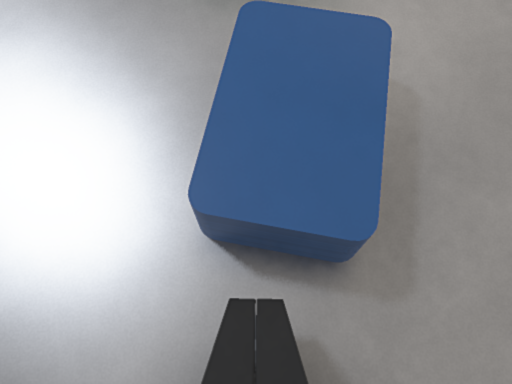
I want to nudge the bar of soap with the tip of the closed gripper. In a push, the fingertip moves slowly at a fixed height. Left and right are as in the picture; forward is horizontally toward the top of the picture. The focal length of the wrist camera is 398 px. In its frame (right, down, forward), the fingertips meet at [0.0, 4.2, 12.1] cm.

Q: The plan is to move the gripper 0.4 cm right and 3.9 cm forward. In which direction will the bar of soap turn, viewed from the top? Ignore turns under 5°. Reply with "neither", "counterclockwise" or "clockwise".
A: neither

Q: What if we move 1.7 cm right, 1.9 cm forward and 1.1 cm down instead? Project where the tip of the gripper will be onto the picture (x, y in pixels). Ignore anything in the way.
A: [305, 276]

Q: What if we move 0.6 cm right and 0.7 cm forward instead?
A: [274, 306]

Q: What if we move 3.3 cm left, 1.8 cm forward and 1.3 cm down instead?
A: [162, 279]
